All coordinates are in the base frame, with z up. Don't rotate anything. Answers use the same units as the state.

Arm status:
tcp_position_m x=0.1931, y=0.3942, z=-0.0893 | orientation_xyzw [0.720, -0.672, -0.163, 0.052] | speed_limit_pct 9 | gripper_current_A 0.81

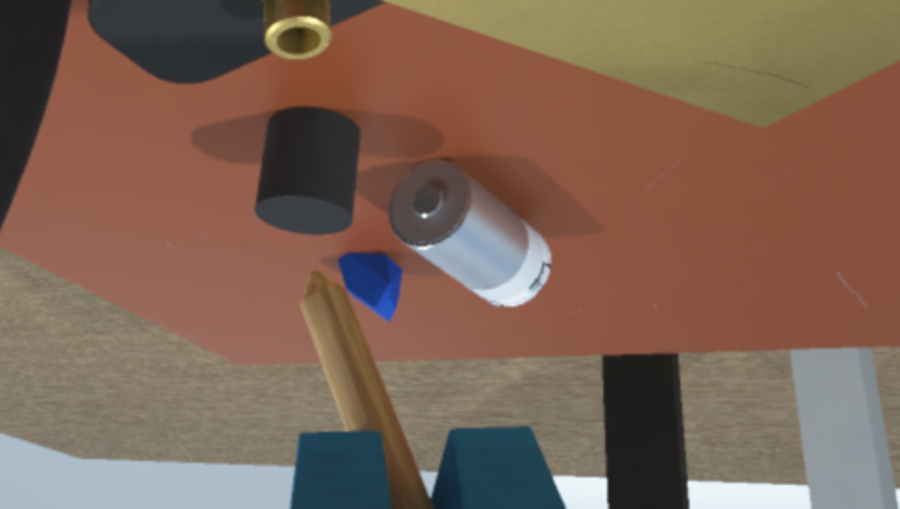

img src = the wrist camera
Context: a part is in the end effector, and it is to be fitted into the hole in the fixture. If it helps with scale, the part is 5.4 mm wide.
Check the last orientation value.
[0.720, -0.672, -0.163, 0.052]

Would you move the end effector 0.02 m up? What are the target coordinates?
x=0.1931, y=0.3942, z=-0.0693
